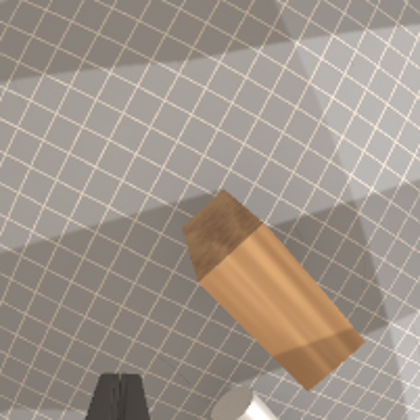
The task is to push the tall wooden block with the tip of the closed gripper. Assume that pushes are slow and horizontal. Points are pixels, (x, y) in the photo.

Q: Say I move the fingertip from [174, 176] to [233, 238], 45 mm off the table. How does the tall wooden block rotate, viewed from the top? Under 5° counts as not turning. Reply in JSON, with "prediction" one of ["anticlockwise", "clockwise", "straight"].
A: {"prediction": "straight"}
